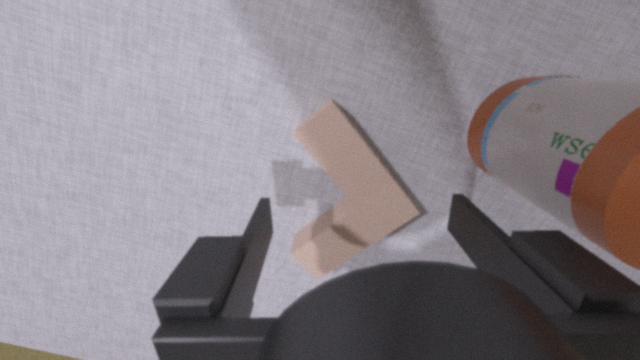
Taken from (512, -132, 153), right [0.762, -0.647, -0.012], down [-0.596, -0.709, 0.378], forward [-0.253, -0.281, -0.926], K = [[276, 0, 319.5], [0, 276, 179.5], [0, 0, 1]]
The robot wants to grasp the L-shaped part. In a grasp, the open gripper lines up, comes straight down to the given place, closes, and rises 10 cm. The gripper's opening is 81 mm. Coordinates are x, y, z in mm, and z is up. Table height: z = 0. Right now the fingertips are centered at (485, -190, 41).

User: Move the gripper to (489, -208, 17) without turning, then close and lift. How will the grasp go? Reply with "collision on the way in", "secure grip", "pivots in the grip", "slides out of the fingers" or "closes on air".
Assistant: secure grip
